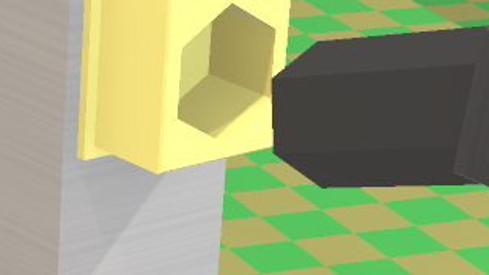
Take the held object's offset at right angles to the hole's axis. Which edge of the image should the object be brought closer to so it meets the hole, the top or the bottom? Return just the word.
top
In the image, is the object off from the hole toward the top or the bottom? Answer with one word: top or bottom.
bottom
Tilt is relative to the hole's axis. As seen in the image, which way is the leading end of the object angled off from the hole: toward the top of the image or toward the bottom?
bottom
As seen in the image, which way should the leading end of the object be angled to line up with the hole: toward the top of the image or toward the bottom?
top
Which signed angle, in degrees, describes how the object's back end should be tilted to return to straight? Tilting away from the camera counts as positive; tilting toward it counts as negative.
+8°
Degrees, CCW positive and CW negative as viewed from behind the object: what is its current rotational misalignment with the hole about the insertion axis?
-8°
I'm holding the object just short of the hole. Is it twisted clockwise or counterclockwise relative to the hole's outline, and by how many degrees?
Clockwise, 8 degrees.
